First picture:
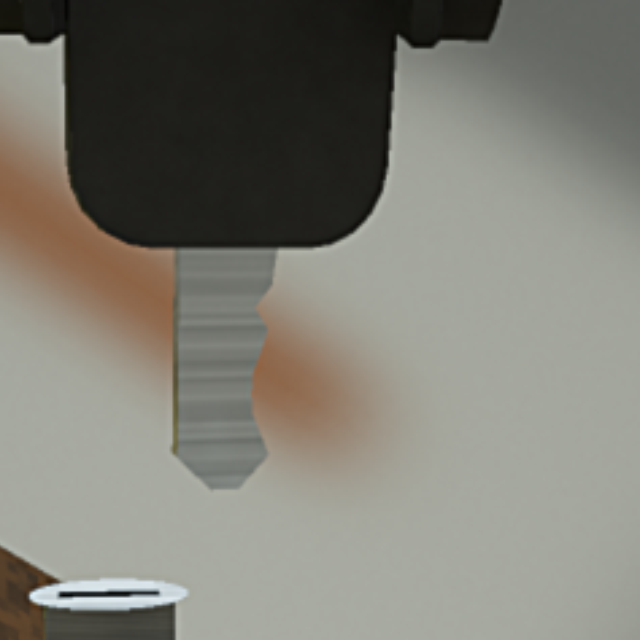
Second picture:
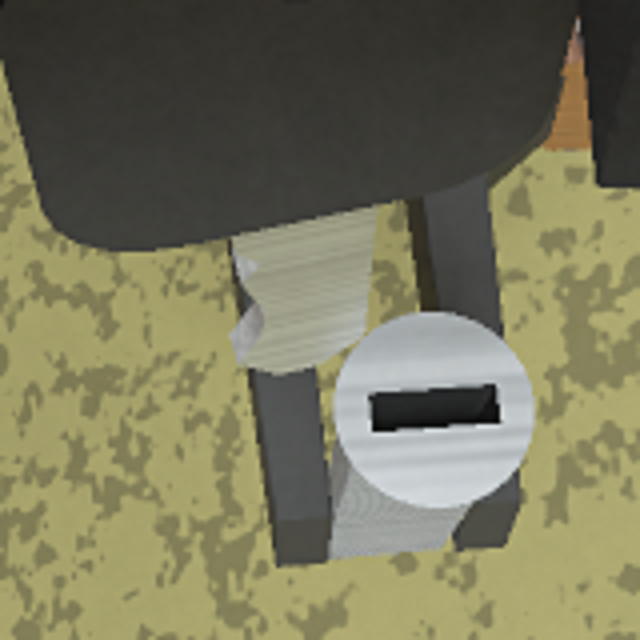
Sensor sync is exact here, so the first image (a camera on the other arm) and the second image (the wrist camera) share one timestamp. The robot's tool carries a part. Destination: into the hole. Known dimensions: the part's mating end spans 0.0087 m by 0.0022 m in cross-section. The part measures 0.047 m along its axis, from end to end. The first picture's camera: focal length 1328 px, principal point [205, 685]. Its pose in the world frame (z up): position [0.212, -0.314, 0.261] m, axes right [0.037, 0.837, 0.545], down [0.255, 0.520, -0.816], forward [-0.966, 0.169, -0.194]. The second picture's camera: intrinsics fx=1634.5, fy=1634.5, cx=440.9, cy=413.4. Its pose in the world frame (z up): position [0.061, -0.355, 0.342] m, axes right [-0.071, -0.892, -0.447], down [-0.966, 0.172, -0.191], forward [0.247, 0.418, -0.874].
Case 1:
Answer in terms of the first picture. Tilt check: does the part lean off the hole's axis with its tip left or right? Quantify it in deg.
1 deg left

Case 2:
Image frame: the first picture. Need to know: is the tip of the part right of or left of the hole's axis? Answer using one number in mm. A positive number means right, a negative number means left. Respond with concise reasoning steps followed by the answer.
Tip at [221, 486], hole at [109, 594]
Gap along the axis ≈ 10.0 mm
Pushed straight in, it lands at [222, 595]
Its miss has a component of 113.2 px right
Scale that way ≈ 10.84 px/mm
Offset = 113.2 / 10.84 = 10.4 mm
=> 10.4

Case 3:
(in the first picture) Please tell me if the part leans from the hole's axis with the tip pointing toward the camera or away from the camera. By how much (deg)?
8 deg away

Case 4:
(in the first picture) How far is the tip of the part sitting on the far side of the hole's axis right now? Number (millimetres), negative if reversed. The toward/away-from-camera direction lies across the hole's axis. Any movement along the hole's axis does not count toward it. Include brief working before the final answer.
The first picture: tip at [221, 486], hole at [109, 594]
The second picture: tip at [294, 355], hole at [434, 408]
Let g be the gap along the axis, d the offset away from the first picture's camera, and s the offset to the right in the first picture
s ≈ 10.4 mm
In the first picture it looks 9.5 mm out along the axis: 0.98 g + 0.19 d - 0.01 s = 9.5
In the second picture it looks -0.7 mm out along the axis: 0.28 g - 0.85 d - 0.44 s = -0.7
Solving: g = 10.0 mm, d = -1.3 mm
=> -1.3

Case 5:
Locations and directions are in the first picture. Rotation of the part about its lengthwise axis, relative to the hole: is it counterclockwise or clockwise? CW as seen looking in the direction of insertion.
Counterclockwise
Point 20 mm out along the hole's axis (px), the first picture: [102, 373]
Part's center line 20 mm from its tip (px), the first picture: [227, 254]
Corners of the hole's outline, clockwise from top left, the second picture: [368, 393], [496, 384], [501, 423], [372, 433]
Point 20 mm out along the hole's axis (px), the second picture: [473, 323]
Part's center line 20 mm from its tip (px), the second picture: [296, 201]
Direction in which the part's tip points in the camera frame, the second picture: [-0.09, 0.39, 0.92]
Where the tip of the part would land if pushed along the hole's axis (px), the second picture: [289, 395]
